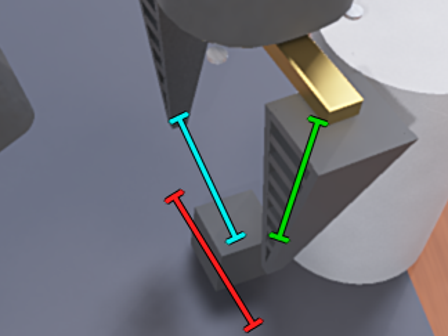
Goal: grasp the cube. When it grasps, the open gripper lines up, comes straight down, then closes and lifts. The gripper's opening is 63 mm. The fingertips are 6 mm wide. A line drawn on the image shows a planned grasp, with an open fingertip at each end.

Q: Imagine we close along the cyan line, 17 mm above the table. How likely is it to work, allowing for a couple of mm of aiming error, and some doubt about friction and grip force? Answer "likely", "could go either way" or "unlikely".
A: unlikely
